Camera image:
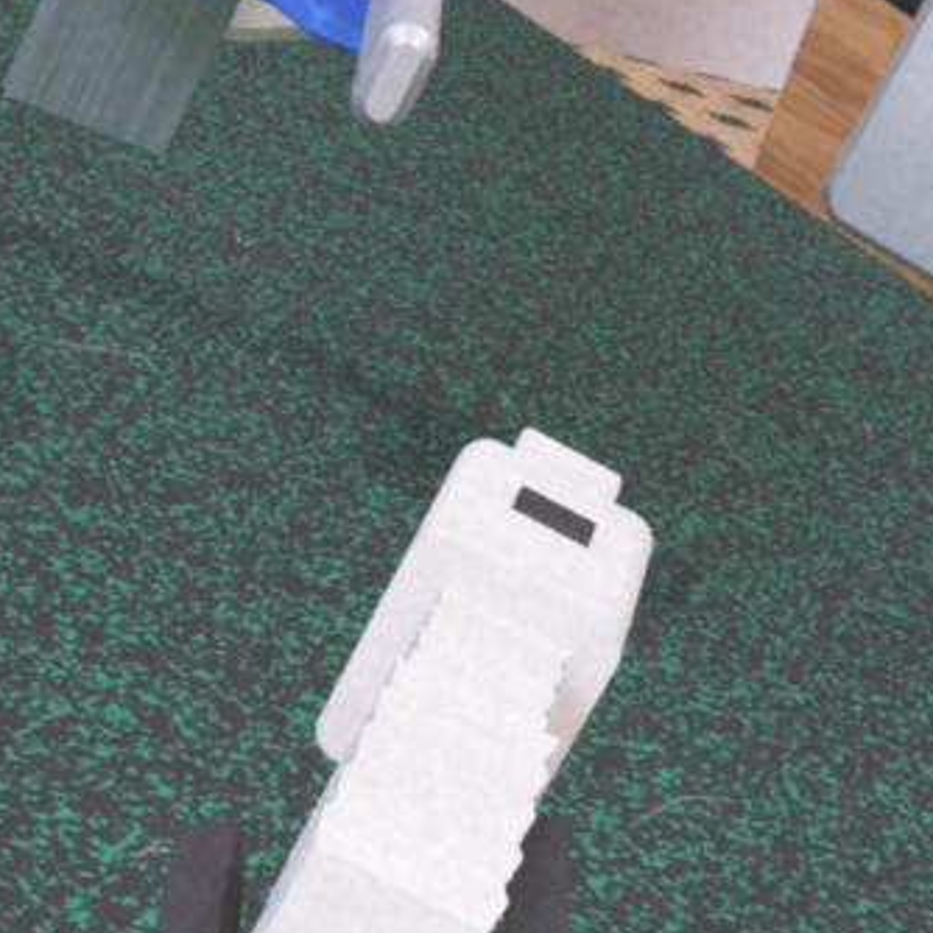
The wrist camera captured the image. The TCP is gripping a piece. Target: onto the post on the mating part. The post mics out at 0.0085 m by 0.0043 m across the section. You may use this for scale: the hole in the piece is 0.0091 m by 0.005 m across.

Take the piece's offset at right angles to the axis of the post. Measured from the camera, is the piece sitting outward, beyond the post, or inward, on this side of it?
Outward
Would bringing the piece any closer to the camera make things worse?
No
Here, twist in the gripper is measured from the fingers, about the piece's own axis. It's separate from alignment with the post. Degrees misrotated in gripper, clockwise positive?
+27°
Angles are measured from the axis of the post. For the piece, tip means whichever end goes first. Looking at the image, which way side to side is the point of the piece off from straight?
Right
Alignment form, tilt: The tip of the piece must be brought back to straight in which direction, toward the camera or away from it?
The tip must be brought back 5° toward the camera.
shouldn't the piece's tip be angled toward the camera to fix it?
yes
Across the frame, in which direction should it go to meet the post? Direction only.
left
